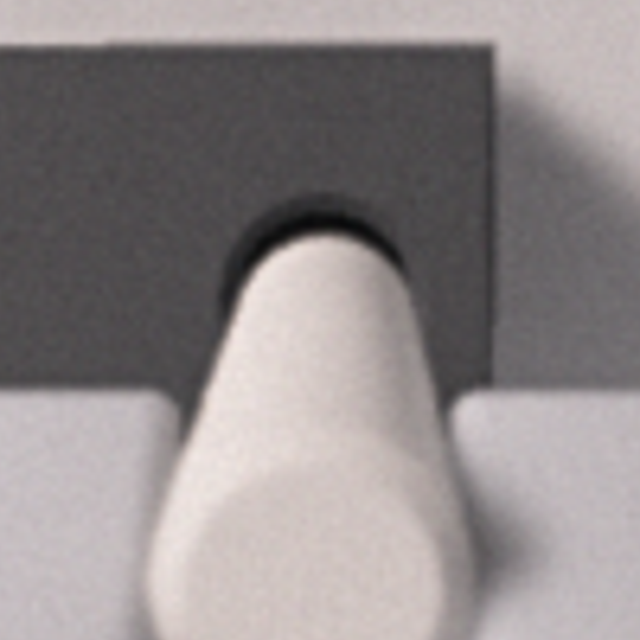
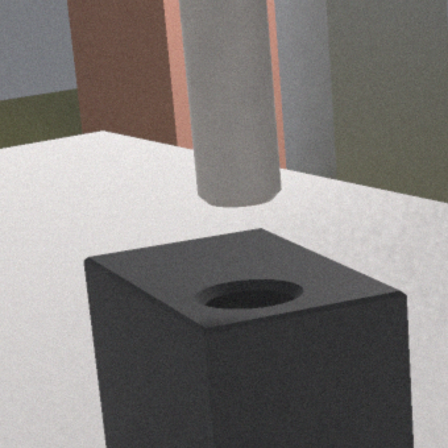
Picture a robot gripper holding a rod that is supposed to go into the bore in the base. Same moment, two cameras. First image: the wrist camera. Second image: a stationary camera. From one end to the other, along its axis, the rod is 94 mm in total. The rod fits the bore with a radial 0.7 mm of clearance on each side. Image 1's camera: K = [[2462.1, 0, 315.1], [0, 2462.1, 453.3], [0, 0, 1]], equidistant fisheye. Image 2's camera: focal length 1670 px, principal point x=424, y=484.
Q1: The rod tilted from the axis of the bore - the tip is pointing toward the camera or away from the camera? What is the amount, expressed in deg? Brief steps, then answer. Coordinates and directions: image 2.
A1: Tip at x=240, y=200
20 mm back along its center line: x=229, y=73
If it were straight, that would be at x=230, y=73
The difference has a component of 0.2 px away from the camera
At about 0.93 px/mm, that's 0.2 / 0.93 = 0.2 mm
Its rear end leans asin(0.2 / 20) = 1° that way, so its tip points toward the camera
So: toward, 1°
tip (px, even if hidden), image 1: x=326, y=322
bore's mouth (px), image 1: x=324, y=298
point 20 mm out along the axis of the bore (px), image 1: x=325, y=326
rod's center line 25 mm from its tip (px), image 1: x=324, y=365
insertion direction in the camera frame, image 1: [0.00, -0.17, 0.99]
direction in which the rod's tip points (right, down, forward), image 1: [0.01, -0.17, 0.99]
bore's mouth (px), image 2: x=249, y=293
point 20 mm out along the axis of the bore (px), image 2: x=239, y=172
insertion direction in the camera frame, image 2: [0.04, 0.92, 0.38]
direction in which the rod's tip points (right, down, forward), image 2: [0.05, 0.93, 0.37]
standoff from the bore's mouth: 15.6 mm
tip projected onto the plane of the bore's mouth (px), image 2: x=248, y=294
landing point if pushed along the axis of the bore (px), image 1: x=325, y=300
